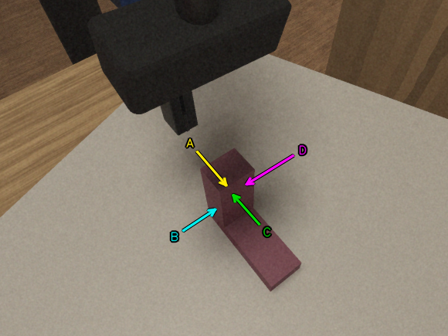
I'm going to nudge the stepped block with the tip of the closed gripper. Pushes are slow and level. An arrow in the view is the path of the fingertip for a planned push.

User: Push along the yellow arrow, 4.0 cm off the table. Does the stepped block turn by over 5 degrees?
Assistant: No
